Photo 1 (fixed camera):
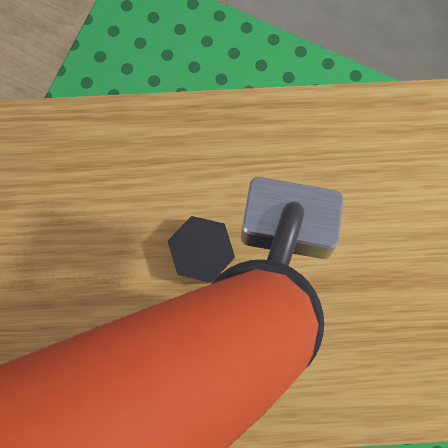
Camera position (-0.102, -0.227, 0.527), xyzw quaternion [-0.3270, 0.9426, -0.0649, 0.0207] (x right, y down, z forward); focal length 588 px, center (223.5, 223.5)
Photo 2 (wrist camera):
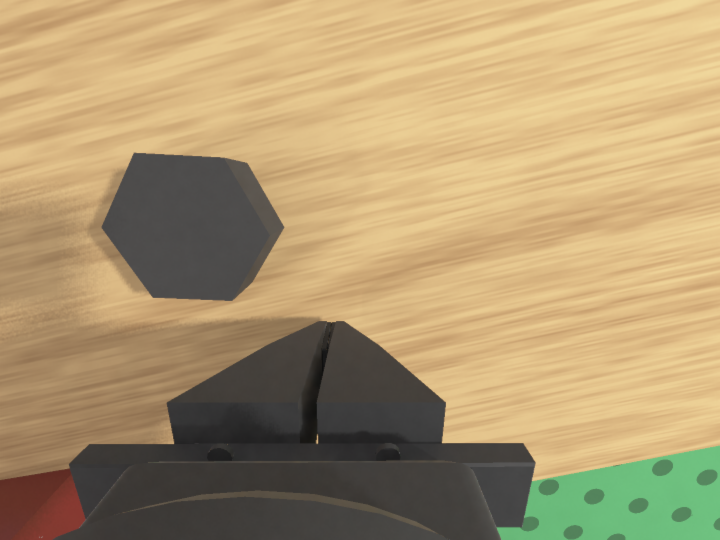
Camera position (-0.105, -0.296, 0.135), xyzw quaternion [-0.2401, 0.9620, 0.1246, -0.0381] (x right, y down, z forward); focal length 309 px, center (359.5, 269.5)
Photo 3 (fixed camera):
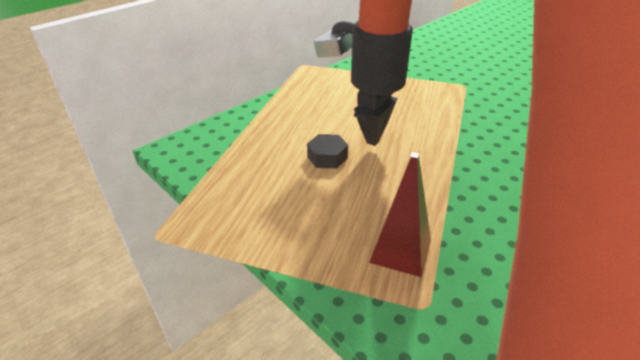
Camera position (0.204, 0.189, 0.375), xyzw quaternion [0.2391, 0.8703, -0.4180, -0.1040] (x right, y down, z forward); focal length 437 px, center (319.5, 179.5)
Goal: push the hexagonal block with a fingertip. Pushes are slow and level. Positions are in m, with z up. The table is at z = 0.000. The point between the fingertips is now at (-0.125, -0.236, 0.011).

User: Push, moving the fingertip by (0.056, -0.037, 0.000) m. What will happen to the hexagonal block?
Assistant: It slides, and turns counterclockwise by about 35° (seen from above).
